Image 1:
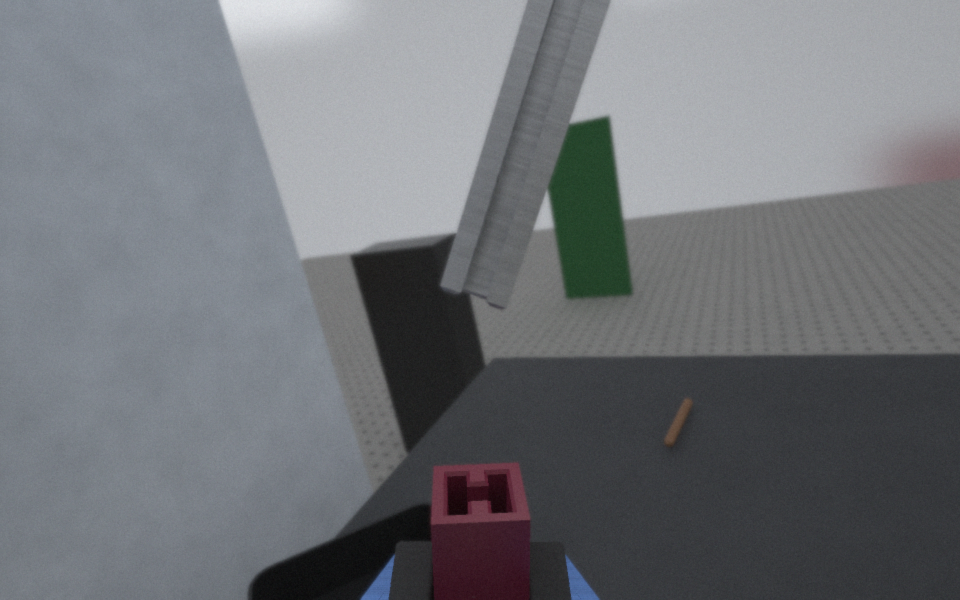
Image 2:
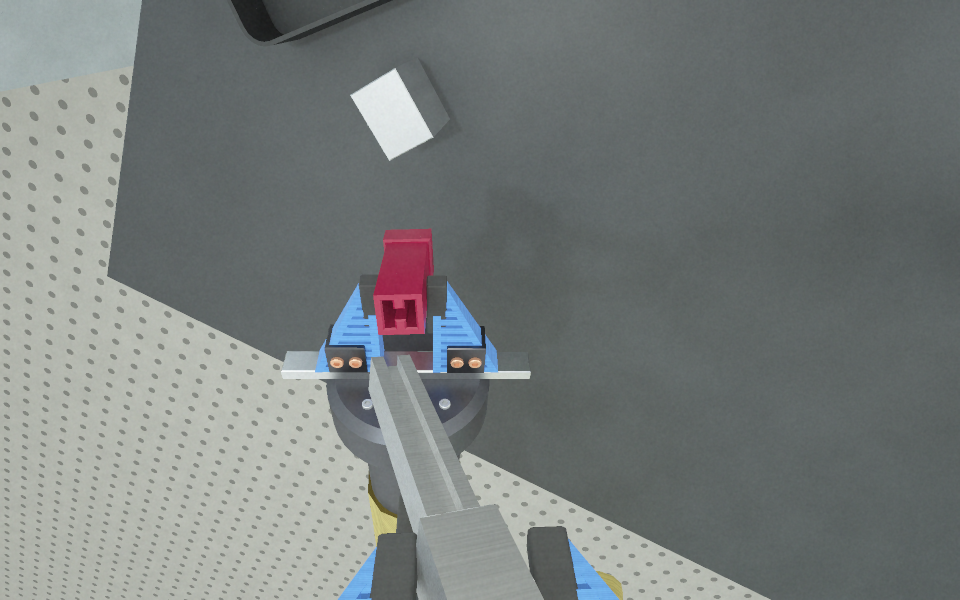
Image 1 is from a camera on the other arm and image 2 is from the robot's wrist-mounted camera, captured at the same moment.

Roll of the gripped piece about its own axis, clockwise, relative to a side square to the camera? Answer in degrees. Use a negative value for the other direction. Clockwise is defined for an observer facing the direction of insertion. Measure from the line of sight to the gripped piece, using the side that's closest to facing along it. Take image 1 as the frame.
+3
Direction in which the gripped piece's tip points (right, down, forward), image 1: [-0.30, 0.93, 0.22]
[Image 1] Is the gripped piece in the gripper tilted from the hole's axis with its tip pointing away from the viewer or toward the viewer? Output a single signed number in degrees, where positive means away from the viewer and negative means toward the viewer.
-3
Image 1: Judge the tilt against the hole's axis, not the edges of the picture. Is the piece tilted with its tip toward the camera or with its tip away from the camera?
It's tilted 3° with its tip toward the camera.
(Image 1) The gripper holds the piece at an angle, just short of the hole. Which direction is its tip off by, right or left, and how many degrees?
Left, 18 degrees
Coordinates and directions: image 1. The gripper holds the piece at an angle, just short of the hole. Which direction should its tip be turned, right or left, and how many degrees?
Right, 18 degrees
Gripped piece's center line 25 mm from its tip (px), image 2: [408, 421]
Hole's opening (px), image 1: [478, 490]
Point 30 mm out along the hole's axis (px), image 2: [391, 364]
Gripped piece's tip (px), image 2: [388, 370]
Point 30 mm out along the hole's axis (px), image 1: [476, 345]
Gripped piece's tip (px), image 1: [476, 294]
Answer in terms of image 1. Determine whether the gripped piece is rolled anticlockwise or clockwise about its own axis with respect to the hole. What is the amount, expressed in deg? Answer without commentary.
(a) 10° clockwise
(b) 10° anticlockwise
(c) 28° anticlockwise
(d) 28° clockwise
a
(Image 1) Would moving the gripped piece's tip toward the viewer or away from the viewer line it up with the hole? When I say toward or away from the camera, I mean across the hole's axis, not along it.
Toward
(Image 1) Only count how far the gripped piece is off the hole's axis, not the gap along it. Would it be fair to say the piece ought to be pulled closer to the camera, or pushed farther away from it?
pulled
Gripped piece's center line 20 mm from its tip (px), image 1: [511, 185]
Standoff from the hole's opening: 38.2 mm
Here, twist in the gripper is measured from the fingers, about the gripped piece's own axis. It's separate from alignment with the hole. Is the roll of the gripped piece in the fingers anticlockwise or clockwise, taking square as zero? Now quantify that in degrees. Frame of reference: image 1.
10° clockwise
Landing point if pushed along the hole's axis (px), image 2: [399, 306]
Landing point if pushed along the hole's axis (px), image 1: [479, 478]
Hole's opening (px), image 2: [399, 315]
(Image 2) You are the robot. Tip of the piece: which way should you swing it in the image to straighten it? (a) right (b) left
a
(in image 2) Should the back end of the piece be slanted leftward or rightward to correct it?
It should be slanted leftward.
